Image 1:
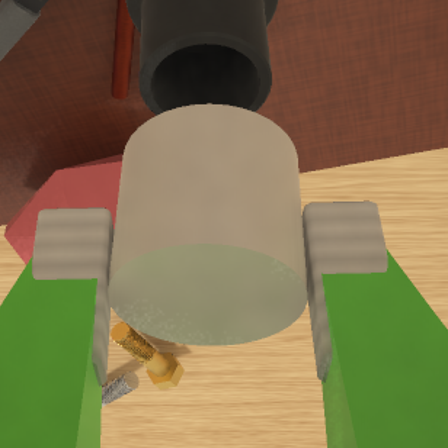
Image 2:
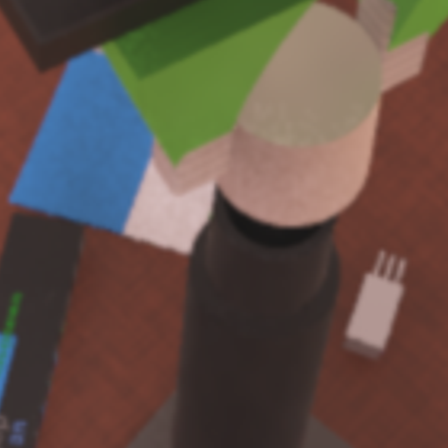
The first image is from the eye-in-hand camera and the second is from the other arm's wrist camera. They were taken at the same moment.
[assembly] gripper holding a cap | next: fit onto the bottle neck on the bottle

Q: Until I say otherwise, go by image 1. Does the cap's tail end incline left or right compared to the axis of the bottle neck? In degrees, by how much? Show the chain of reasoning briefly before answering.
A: Leading end at (209, 164)
20 mm back along its center line: (207, 289)
If it were straight, that would be at (214, 289)
The difference has a component of 7.4 px left
At about 8.24 px/mm, that's 7.4 / 8.24 = 0.9 mm
Its tail end leans asin(0.9 / 20) = 3° that way, so its leading end points right
Final answer: left, 3°

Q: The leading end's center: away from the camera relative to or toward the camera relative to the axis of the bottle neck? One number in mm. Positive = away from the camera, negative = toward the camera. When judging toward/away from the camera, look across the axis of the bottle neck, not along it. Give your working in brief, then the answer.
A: Image 1: leading end at (209, 164), bottle neck at (205, 86)
Image 2: leading end at (289, 152), bottle neck at (276, 200)
Let g be the gap along the axis, d the offset away from image 1's camera, and s the offset to the right in image 1
s ≈ 0.2 mm
In image 1 it looks 10.7 mm out along the axis: 0.69 g + 0.73 d = 10.7
In image 2 it looks 7.0 mm out along the axis: 0.51 g - 0.63 d + 0.58 s = 7.0
Solving: g = 14.6 mm, d = 0.9 mm
Final answer: 0.9

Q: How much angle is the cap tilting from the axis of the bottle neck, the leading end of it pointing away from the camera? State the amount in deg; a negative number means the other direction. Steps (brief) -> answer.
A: Leading end at (209, 164)
20 mm back along its center line: (207, 289)
If it were straight, that would be at (214, 289)
The difference has a component of 0.3 px toward the camera
At about 4.26 px/mm, that's 0.3 / 4.26 = 0.1 mm
Its tail end leans asin(0.1 / 20) = 0° that way
Final answer: 0
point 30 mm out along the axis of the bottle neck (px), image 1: (211, 253)
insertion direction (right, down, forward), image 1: [0.00, -0.79, 0.61]
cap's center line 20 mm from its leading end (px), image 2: (297, 77)
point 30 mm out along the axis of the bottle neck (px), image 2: (294, 89)
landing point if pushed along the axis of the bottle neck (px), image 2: (280, 204)
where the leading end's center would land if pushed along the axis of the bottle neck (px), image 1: (207, 90)

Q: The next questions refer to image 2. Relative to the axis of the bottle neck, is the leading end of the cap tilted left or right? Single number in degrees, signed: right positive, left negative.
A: 2
